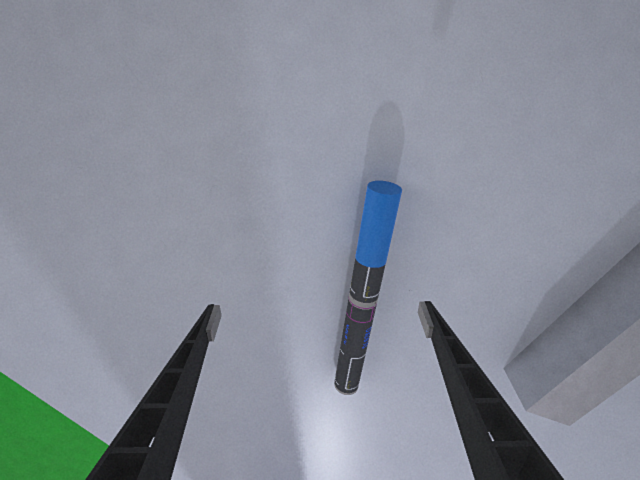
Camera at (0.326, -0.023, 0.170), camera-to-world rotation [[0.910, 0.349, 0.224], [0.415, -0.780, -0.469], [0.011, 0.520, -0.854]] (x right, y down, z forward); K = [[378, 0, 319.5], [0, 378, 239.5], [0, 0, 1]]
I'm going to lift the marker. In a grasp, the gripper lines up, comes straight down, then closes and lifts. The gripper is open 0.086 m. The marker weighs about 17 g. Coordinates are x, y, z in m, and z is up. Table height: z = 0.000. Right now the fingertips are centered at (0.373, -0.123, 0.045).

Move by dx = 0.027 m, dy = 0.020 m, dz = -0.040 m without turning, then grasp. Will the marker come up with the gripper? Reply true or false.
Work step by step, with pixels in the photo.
Open fingertips: (299, 246) and (466, 244)
Their height above the table: 0.005 m
Way in: clear.
The fingers overlap it by 0.011 m from their tips.
Width at the pads: 0.016 m
Once gripped, the pads press on it about 10° from head-on.
Weight: about 17 g
Center of mass: (362, 302), 0.036 m horizontally from the middle of where it's gripped
The pads can hold that.
Answer: true
